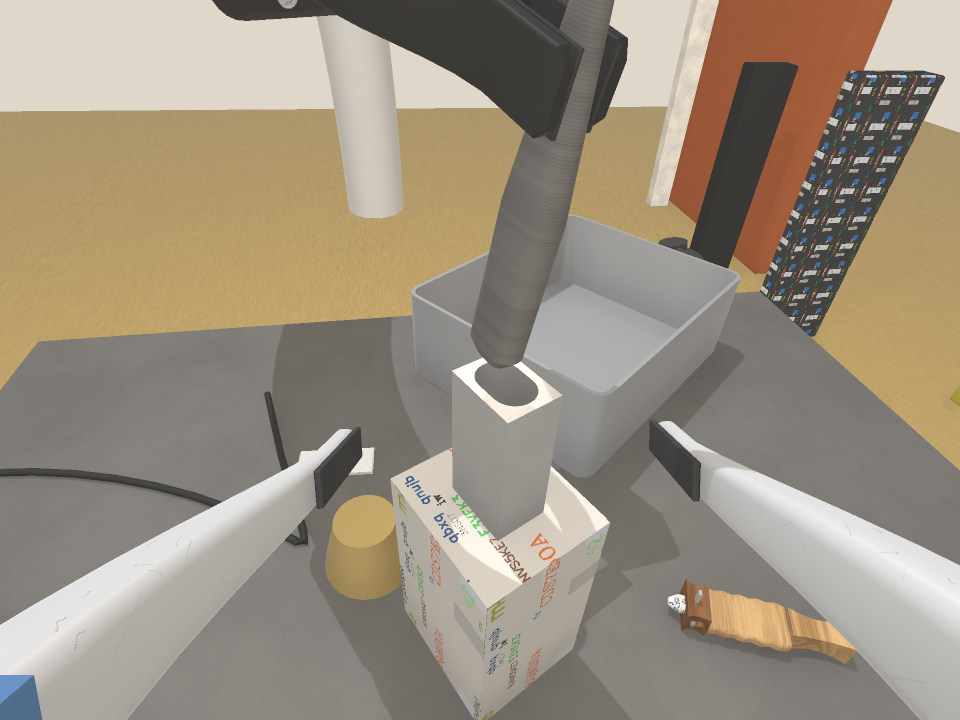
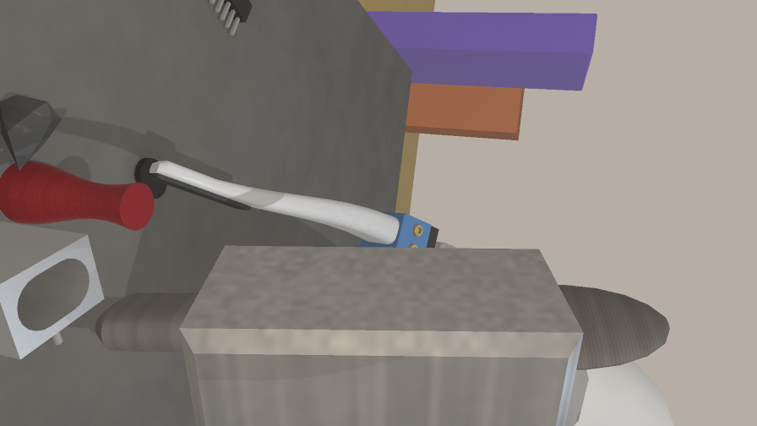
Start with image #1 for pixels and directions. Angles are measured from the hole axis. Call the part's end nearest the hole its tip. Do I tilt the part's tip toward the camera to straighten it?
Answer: Yes.

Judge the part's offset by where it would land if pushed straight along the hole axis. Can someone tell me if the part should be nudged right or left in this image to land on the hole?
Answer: It should be nudged right.

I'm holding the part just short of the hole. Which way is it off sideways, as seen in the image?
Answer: Left.

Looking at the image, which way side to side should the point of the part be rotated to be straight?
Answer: Right

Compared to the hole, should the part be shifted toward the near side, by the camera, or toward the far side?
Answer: Toward the far side, 4.8 mm.
